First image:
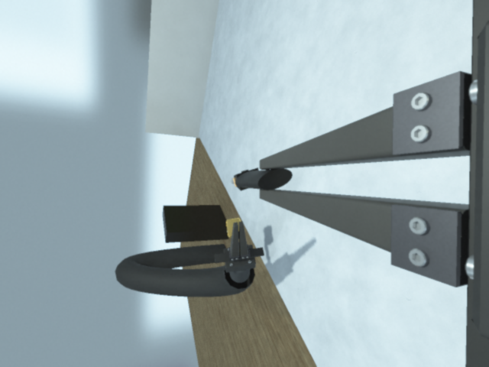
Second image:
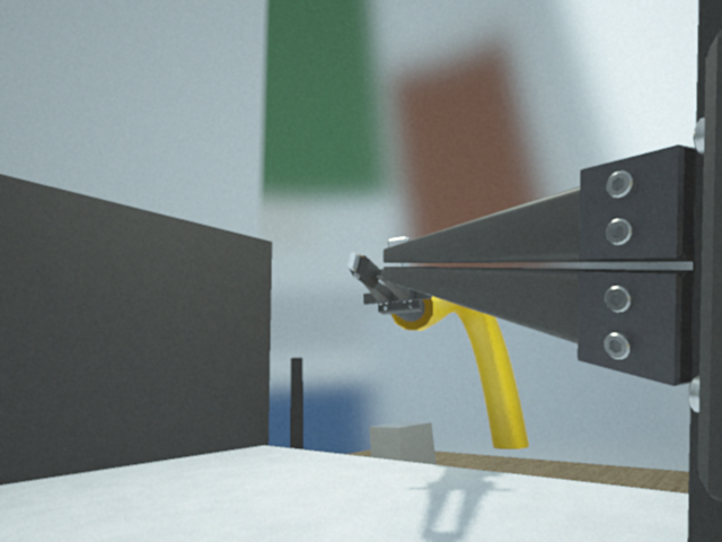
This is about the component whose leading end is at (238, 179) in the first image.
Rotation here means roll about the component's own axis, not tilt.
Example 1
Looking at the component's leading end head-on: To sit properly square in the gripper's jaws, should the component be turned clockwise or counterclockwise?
Counterclockwise

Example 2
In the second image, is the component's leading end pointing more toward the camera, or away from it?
Toward
